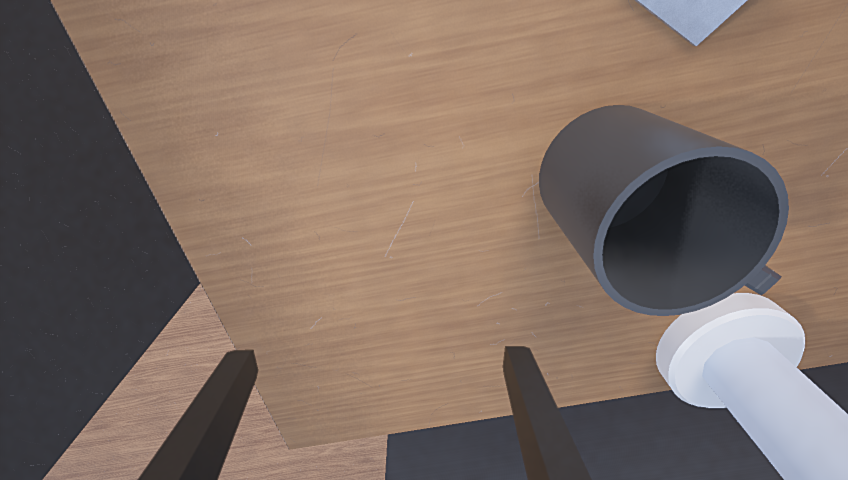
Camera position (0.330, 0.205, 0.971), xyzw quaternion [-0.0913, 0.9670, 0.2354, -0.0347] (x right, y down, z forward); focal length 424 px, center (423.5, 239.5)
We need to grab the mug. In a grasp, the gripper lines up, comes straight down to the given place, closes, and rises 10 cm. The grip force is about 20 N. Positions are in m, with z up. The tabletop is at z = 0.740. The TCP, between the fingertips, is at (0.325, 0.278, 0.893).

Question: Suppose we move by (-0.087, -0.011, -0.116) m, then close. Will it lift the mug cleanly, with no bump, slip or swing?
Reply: Yes

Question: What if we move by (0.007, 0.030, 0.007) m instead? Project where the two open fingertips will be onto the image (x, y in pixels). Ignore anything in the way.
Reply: (219, 463) and (451, 458)

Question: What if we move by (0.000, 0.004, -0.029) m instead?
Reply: (286, 304) and (482, 301)

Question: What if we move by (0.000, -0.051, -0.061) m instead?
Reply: (321, 100) and (512, 100)

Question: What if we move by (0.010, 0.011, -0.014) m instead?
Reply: (235, 347) and (449, 344)

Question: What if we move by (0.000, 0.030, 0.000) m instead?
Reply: (254, 441) and (473, 436)
